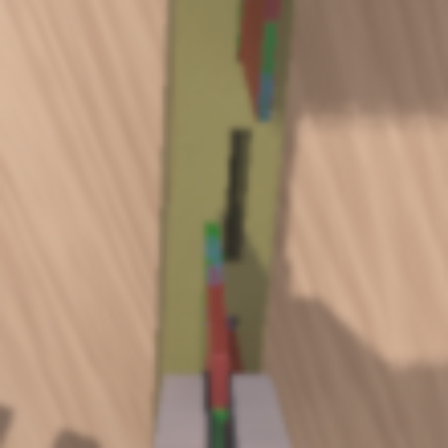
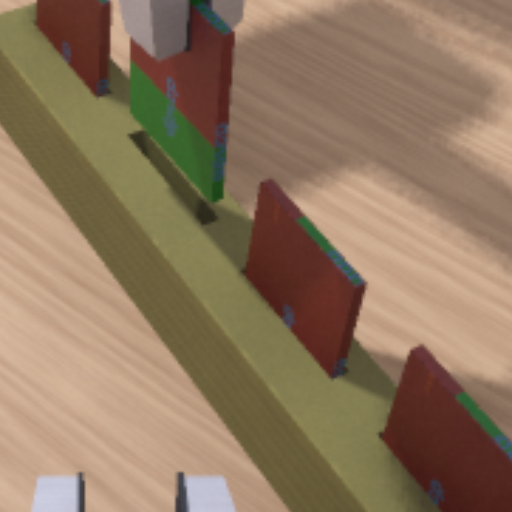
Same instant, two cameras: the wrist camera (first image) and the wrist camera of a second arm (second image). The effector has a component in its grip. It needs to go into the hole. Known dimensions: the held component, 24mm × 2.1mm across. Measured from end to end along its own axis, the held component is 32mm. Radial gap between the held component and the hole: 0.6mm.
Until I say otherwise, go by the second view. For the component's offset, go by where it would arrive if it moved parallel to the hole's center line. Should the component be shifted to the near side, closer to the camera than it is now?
No

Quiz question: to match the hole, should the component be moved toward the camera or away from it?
Away from it

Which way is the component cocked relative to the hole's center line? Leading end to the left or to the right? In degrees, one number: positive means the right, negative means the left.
3

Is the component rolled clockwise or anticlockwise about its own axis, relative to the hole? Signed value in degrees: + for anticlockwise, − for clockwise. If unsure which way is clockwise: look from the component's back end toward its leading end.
1
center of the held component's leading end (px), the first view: (209, 285)
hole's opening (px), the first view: (236, 197)
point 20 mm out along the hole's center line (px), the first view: (252, 270)
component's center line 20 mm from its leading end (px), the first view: (214, 368)
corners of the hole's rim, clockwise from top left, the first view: (230, 128), (252, 128), (242, 262), (222, 262)
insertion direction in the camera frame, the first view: [-0.07, -0.56, 0.82]
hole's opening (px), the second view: (172, 175)
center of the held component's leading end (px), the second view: (175, 155)
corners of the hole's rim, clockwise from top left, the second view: (127, 135), (143, 129), (220, 219), (203, 225)
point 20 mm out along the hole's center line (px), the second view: (181, 81)
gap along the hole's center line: 12.8 mm
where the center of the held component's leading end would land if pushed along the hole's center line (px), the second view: (169, 214)
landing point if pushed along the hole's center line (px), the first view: (201, 238)

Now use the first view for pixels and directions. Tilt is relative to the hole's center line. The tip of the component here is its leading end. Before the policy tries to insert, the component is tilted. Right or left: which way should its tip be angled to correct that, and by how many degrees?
Left, 3 degrees

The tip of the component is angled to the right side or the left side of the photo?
It is angled to the right side.
